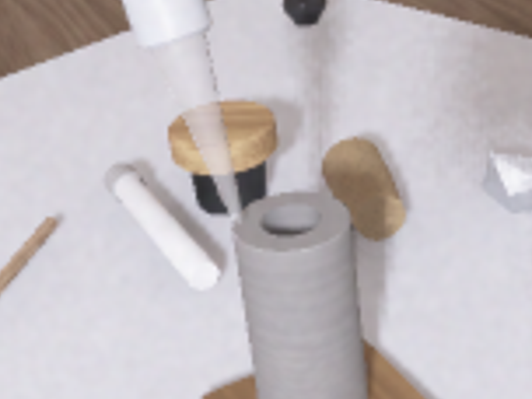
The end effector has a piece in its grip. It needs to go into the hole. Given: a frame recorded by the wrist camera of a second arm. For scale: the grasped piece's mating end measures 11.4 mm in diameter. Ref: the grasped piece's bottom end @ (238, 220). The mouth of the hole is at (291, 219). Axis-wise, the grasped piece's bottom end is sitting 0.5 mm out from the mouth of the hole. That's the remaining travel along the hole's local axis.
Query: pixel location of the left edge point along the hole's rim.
(260, 224)

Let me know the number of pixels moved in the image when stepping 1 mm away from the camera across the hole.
2.5

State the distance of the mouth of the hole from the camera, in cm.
21.5 cm

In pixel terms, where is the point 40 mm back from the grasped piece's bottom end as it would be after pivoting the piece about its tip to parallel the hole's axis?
(210, 34)

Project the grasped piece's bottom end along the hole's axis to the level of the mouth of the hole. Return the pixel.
(238, 222)

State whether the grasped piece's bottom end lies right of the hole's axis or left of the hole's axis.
Left

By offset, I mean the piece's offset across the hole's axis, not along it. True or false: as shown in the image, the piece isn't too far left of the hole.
False

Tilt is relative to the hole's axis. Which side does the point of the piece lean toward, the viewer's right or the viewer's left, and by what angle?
The viewer's right, 10.3°

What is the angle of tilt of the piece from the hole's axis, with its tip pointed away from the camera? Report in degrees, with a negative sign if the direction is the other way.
-15.7

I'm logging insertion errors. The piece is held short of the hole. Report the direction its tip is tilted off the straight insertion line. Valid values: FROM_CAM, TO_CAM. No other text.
TO_CAM
